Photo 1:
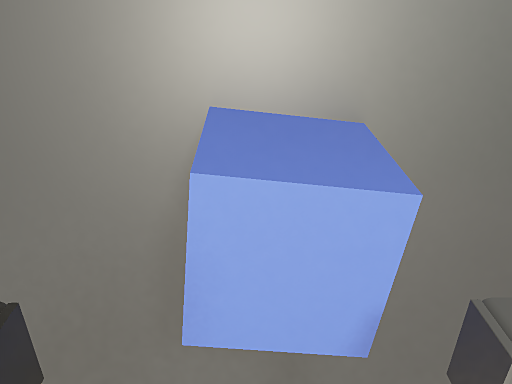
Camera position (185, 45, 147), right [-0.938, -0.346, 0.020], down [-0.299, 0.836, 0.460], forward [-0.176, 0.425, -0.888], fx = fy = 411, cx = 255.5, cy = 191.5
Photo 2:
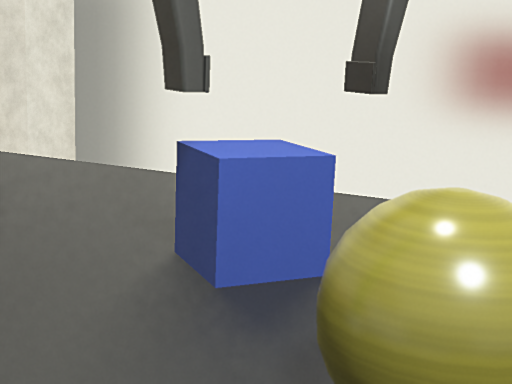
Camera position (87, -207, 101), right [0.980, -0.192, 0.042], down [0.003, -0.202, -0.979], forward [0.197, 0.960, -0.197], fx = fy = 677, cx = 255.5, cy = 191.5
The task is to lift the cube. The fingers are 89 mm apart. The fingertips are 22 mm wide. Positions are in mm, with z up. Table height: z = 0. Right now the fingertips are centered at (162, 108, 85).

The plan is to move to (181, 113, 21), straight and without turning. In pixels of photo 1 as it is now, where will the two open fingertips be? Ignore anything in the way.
(61, 193) and (320, 193)

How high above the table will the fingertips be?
21 mm

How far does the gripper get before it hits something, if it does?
About 29 mm
